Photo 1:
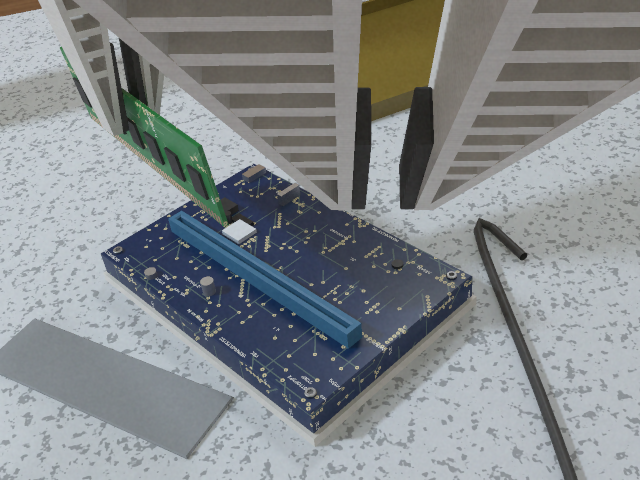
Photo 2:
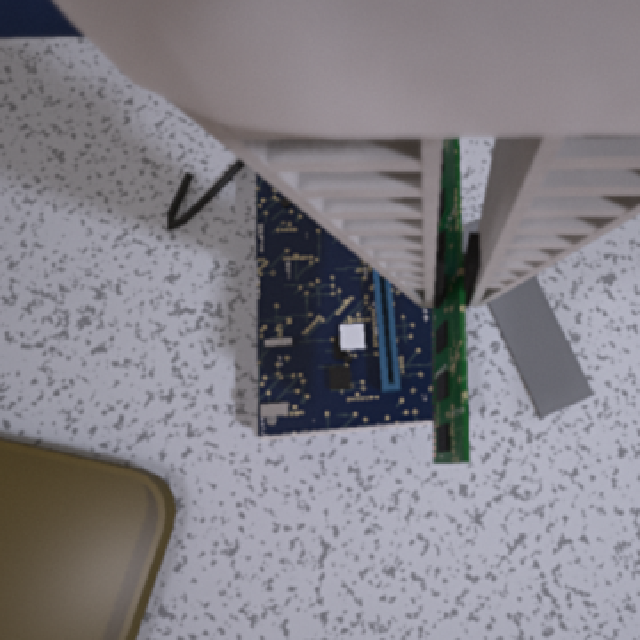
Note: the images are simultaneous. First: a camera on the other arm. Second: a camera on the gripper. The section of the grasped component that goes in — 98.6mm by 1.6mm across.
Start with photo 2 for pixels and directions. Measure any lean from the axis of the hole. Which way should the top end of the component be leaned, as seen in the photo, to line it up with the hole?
Left

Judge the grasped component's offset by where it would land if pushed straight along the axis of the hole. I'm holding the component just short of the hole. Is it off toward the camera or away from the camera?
It's off toward the camera.

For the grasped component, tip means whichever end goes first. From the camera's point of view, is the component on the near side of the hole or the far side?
The near side.

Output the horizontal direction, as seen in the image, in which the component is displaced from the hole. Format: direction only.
right

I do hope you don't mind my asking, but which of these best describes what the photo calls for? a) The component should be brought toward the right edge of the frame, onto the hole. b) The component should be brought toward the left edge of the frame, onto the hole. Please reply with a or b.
b

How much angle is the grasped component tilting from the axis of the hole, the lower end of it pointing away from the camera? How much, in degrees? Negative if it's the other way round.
-2

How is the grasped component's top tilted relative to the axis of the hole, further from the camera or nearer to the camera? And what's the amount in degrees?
Further, 2°

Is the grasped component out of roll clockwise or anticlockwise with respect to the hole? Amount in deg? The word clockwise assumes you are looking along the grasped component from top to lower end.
Clockwise, 6°
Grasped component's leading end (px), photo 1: (152, 166)
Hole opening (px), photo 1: (255, 265)
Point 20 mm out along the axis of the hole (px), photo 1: (246, 224)
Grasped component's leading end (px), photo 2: (433, 306)
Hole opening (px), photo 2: (381, 267)
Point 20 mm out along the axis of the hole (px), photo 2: (381, 246)
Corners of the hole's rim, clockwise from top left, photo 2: (370, 170), (375, 169), (393, 377), (388, 378)
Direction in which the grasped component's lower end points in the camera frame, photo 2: [-0.18, 0.29, 0.94]
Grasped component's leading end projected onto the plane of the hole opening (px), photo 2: (422, 337)
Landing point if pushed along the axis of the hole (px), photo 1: (176, 250)
